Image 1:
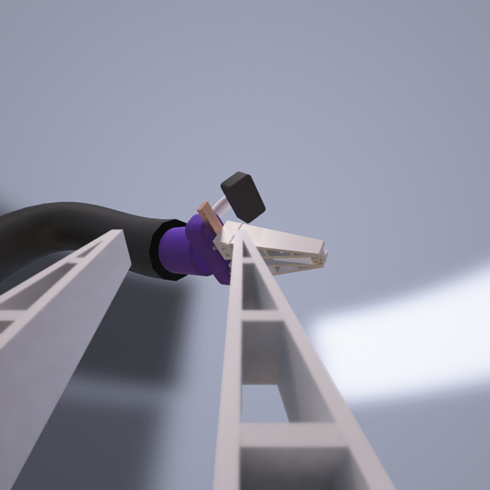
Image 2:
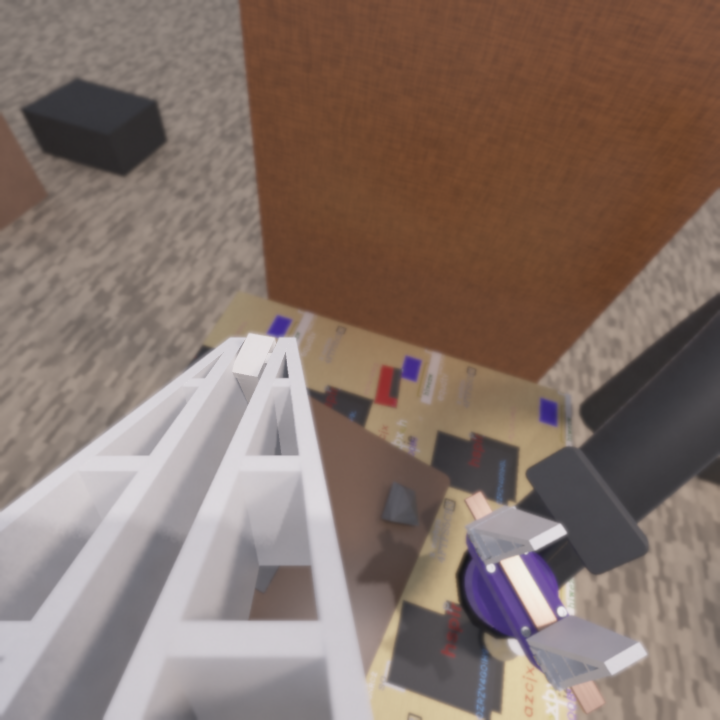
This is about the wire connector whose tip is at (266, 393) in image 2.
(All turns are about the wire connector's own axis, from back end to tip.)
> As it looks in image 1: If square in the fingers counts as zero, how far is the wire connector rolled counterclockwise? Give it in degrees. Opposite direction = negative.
13
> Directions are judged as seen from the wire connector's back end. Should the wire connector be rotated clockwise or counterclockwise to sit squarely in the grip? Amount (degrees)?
13° counterclockwise
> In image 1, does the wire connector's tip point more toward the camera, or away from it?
toward
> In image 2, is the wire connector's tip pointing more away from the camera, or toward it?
away
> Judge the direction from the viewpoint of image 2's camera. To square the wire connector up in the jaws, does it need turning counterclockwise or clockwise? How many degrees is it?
13° counterclockwise
